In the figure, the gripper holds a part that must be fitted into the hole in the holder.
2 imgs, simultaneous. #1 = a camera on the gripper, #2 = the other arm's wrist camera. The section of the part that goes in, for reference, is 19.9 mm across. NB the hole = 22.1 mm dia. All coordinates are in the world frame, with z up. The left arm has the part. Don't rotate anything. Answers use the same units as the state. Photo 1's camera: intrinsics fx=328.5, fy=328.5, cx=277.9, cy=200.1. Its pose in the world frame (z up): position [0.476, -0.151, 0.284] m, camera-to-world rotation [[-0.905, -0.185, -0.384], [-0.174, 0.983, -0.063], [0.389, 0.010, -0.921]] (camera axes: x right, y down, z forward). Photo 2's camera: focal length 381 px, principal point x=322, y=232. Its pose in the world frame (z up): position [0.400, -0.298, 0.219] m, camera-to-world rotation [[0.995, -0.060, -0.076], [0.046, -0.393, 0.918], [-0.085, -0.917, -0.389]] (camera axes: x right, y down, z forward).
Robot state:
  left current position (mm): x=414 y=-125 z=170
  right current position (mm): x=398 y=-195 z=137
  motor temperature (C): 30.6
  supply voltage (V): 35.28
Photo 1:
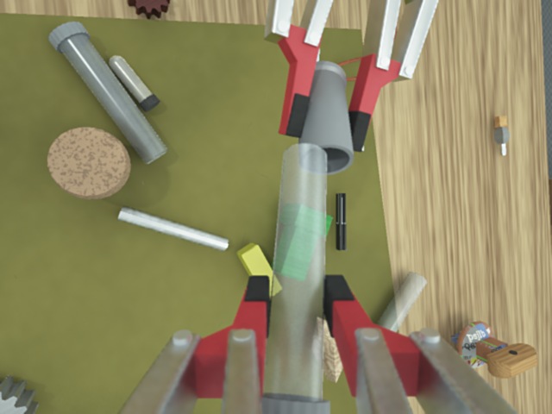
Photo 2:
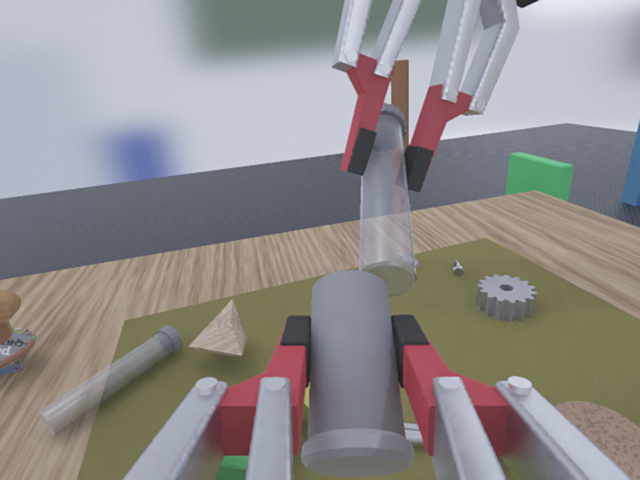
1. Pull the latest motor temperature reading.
30.6 C
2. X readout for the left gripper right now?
414 mm
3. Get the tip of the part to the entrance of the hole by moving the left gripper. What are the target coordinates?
x=401 y=-126 z=167
